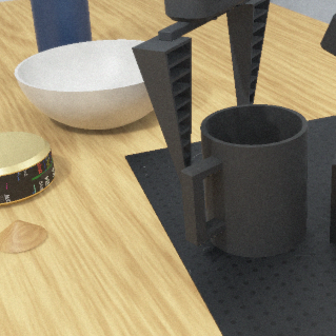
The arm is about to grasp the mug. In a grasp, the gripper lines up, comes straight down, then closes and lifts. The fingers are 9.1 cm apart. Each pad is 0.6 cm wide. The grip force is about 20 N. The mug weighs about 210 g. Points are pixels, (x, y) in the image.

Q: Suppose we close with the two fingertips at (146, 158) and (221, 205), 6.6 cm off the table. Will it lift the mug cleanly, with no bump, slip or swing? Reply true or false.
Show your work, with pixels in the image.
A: Way in: clear.
The fingers overlap it by 1.1 cm from their tips.
Width at the pads: 1.1 cm
Once gripped, the pads press on it head-on.
Weight: about 210 g
Center of mass: (250, 189), 5.9 cm horizontally from the middle of where it's gripped
The pads can hold that.
Answer: true
